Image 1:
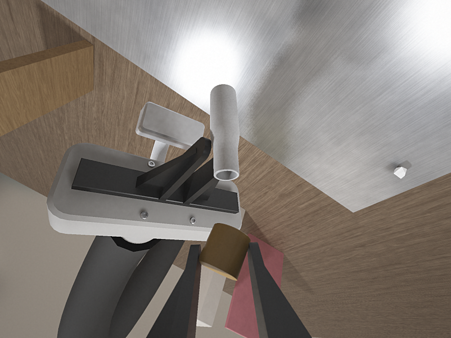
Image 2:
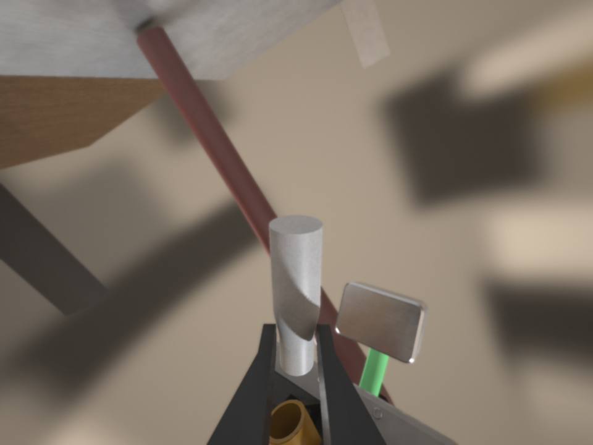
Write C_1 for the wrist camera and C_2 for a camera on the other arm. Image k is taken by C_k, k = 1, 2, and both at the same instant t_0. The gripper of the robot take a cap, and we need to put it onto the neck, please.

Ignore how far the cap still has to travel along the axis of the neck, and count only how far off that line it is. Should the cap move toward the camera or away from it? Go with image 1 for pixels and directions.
toward
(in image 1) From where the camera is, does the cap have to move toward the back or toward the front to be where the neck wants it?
front
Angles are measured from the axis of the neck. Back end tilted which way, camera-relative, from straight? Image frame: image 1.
Toward the camera.
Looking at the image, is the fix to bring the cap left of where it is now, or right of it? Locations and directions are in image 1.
The fix is to bring it left.
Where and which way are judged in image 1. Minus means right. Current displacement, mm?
-1.2 mm
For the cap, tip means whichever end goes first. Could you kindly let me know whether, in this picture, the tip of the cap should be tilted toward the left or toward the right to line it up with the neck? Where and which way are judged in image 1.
The tip should be tilted toward the left.
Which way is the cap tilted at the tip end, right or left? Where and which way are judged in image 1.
Right
